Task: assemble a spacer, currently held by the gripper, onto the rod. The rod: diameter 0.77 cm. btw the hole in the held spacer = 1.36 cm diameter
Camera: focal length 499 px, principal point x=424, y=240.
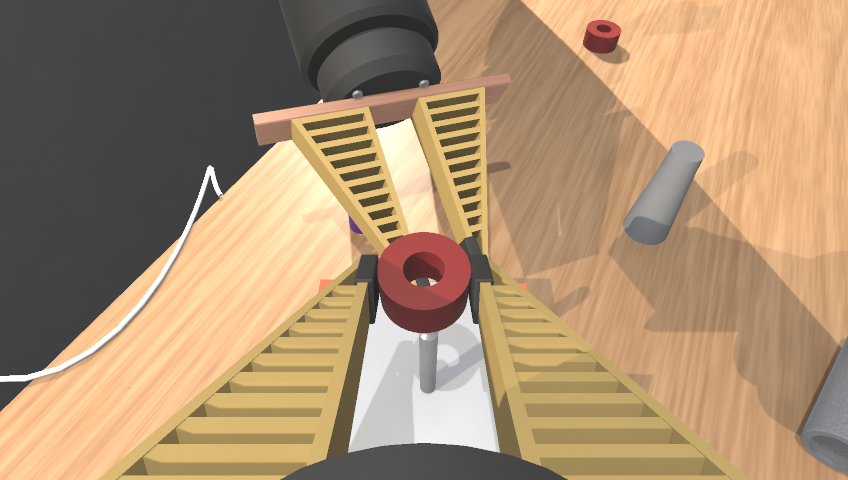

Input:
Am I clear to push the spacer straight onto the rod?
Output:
Yes. It's lined up and straight, so push it straight on.
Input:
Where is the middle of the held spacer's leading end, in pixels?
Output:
x=424, y=294
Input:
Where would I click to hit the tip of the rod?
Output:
x=428, y=330
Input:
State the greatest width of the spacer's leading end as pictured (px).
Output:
87 px
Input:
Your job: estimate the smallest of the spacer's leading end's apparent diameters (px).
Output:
74 px
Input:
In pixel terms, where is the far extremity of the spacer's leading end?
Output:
x=424, y=258
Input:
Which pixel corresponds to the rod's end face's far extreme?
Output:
x=428, y=325
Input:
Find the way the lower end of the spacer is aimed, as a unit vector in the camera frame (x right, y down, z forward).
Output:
[0.01, 0.61, 0.79]
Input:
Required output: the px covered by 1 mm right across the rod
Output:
2.5
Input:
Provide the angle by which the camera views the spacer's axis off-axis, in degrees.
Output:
31 degrees
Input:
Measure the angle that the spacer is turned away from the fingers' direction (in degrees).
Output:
61 degrees
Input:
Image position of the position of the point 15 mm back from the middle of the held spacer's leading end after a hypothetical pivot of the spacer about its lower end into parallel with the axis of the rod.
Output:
x=424, y=269
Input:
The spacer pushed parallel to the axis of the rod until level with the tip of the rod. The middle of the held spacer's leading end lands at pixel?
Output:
x=424, y=333
